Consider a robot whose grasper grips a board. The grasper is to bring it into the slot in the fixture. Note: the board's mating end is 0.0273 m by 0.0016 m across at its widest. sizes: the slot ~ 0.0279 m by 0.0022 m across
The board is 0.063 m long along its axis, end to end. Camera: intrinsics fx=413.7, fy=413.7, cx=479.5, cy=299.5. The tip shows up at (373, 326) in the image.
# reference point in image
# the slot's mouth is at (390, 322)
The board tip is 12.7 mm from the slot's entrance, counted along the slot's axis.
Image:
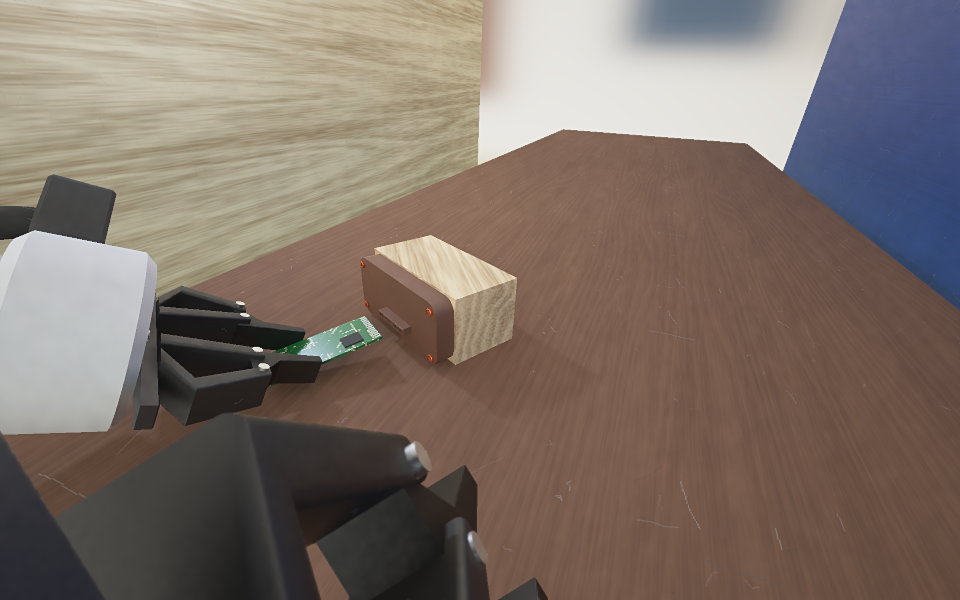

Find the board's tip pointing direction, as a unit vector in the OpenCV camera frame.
[0.82, -0.36, 0.45]
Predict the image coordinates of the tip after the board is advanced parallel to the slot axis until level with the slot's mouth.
(392, 320)
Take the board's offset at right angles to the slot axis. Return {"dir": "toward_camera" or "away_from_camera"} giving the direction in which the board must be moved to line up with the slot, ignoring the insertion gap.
{"dir": "away_from_camera"}
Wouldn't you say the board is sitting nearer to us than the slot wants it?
Yes
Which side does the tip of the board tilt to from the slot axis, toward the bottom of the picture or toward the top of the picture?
up
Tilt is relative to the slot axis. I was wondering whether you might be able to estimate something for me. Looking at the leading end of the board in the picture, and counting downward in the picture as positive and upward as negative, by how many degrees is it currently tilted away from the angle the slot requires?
-3.1°
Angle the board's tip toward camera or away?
away
